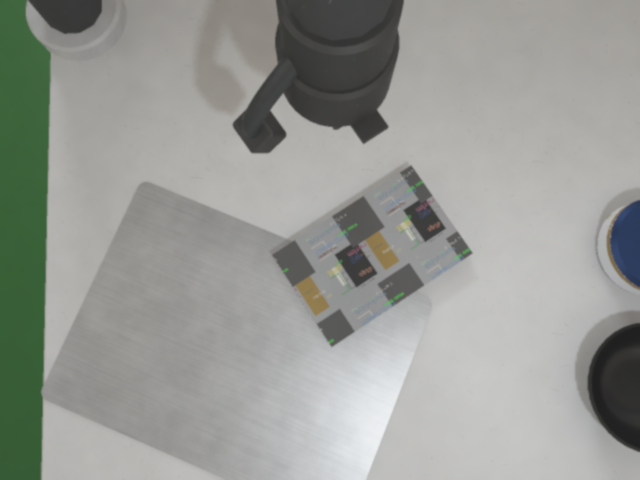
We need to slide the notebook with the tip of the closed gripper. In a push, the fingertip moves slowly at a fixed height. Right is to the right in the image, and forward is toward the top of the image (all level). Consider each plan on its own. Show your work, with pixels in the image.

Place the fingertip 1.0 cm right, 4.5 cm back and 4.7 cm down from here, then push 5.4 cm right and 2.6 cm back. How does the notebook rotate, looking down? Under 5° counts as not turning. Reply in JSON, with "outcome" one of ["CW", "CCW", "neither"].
Center of mass: (371, 255)
Path: (342, 186) to (400, 214)
Looking along the push, its line passes 4.6 cm left of the center of mass.
Pushing on the left turns it clockwise.
Answer: {"outcome": "CW"}

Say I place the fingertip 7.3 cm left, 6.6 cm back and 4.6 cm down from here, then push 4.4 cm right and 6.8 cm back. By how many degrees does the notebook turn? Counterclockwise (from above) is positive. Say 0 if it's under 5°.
Center of mass: (371, 255)
Path: (252, 209) to (300, 283)
Looking along the push, its line passes 6.8 cm right of the center of mass.
Pushing on the right turns it counterclockwise.
Answer: 20

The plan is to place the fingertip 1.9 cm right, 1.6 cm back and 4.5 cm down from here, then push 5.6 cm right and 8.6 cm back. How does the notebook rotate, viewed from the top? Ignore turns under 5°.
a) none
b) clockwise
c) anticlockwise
Center of mass: (371, 255)
Path: (352, 156) to (415, 247)
Looking along the push, its line passes 3.7 cm left of the center of mass.
Pushing on the left turns it clockwise.
Answer: b
